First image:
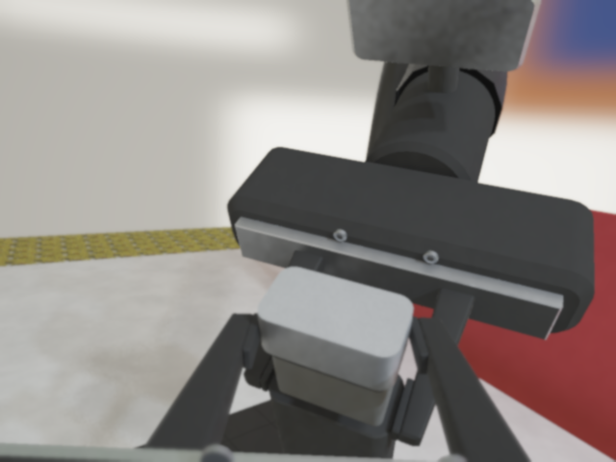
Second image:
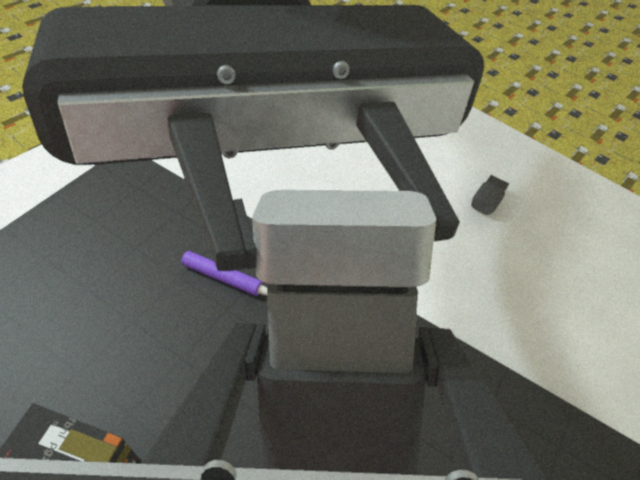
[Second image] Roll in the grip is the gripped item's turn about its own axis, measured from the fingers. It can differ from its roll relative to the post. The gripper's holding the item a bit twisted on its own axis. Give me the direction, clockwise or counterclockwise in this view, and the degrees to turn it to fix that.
Counterclockwise, 20°
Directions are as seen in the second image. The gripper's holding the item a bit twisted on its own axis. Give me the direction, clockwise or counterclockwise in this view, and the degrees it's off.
Clockwise, 20°
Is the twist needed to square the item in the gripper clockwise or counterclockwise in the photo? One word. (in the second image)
counterclockwise
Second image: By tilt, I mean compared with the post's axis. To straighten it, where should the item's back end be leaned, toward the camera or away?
It should be leaned away from the camera.
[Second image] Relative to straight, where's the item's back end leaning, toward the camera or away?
It's leaning toward the camera.
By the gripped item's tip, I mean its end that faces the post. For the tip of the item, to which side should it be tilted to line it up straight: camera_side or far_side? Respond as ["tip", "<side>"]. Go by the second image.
["tip", "camera_side"]
